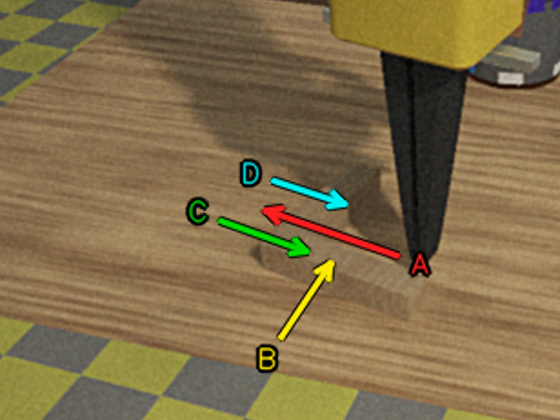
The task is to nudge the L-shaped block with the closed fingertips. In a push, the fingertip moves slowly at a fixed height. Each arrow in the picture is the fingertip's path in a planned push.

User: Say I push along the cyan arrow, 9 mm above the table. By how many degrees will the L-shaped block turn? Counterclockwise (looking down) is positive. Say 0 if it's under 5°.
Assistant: -12
